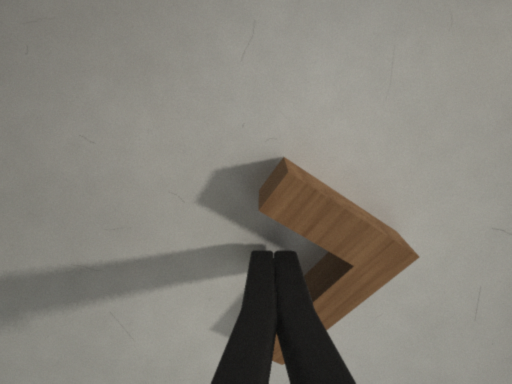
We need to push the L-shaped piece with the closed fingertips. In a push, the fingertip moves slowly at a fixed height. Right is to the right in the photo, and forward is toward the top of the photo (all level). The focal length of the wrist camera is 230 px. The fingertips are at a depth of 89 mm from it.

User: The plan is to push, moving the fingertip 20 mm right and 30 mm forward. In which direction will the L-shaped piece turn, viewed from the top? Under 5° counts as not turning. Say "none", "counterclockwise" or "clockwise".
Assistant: clockwise
